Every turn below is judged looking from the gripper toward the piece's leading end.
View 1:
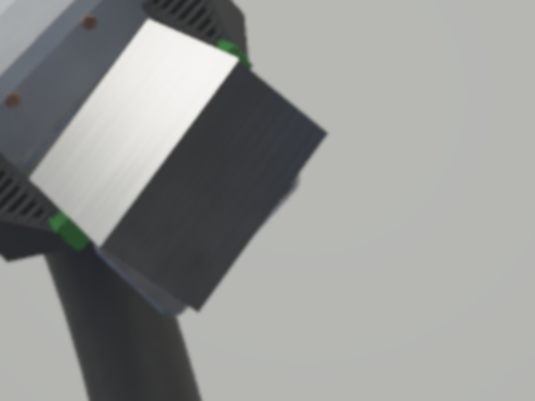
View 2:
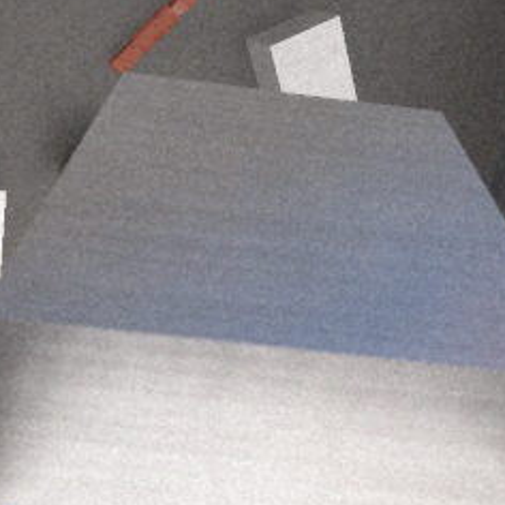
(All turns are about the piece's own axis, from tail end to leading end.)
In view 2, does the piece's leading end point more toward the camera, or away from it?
Away
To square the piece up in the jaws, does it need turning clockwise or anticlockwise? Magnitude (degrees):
Anticlockwise, 7 deg
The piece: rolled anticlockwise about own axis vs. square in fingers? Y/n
No
